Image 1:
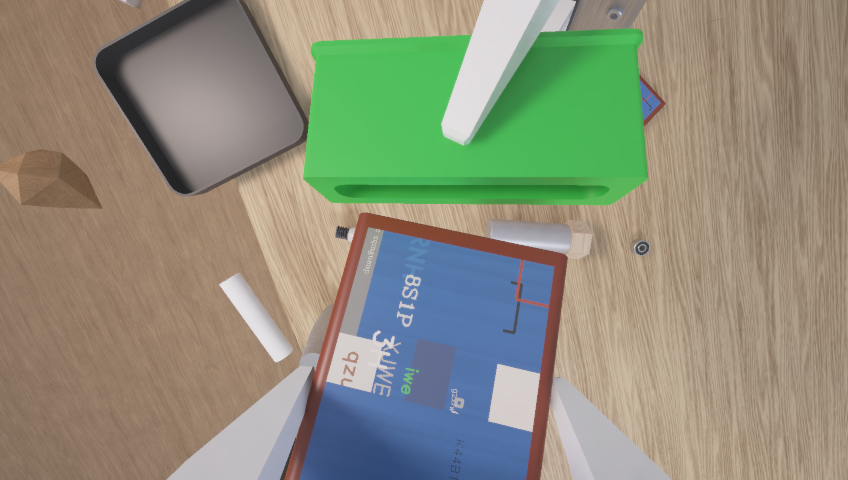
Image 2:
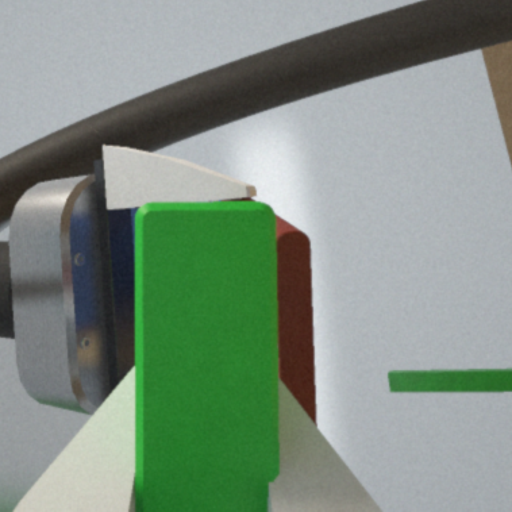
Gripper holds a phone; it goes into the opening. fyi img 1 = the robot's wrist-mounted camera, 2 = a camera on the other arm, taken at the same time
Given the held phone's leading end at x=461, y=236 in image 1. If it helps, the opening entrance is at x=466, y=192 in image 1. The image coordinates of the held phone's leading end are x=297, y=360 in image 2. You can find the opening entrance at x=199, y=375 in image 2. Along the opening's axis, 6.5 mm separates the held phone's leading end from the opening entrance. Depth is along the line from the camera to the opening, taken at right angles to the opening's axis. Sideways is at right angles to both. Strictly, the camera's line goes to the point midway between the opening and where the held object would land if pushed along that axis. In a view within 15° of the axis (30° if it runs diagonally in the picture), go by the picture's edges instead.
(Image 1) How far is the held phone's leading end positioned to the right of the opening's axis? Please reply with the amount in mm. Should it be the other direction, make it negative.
-1.3
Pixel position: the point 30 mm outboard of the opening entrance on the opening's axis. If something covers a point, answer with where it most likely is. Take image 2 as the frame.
x=195, y=342
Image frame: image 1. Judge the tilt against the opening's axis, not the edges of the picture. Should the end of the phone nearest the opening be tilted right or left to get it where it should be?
left
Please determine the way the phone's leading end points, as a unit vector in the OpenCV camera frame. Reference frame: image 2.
[0.12, 0.13, -0.98]
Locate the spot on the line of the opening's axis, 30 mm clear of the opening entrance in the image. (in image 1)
x=464, y=305
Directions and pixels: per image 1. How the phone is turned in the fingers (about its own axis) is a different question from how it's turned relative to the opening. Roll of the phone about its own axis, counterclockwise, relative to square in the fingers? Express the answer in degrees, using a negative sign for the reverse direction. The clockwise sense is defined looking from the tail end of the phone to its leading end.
0
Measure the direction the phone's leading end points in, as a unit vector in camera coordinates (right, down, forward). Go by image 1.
[0.22, -0.94, 0.25]
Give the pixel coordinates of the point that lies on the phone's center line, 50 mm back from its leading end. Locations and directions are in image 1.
x=429, y=390
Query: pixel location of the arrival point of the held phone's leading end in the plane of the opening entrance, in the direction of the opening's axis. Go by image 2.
x=303, y=368
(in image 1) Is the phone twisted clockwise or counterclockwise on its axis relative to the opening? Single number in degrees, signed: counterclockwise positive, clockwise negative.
-4
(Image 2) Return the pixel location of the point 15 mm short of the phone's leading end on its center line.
x=281, y=336
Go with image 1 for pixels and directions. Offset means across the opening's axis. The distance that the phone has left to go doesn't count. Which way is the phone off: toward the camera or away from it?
Away from the camera, 26.6 mm.
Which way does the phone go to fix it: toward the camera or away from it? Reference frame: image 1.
Toward the camera, 26.6 mm.
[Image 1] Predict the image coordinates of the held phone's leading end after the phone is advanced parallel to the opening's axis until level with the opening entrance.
x=461, y=217
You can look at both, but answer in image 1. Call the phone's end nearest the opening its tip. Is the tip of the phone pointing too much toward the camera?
No
